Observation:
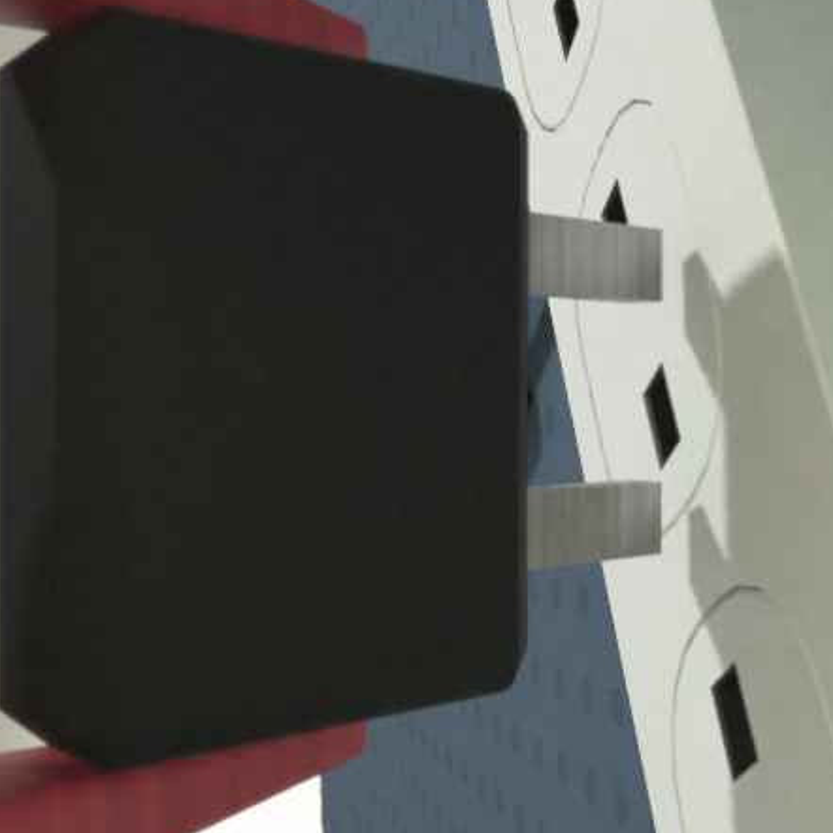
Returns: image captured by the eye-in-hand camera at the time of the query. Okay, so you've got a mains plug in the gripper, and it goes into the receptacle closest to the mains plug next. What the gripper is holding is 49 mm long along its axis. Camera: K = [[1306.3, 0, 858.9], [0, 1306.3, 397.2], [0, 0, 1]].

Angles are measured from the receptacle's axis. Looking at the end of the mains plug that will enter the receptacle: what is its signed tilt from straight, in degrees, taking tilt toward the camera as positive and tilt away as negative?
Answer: -21°
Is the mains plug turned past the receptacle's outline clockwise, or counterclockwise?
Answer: clockwise
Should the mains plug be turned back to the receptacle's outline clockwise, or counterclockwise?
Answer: counterclockwise
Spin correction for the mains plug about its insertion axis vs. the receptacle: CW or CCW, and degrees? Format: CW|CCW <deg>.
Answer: CCW 32
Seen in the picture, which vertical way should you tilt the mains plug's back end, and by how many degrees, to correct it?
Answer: Down, 2°
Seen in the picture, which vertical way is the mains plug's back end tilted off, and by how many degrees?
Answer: Up, 2°
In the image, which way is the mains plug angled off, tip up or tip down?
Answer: Tip down
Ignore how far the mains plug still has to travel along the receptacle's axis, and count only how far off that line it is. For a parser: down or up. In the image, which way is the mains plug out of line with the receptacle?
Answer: down
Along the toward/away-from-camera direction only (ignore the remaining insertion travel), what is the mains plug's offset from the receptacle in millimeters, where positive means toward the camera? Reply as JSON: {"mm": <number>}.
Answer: {"mm": 12}
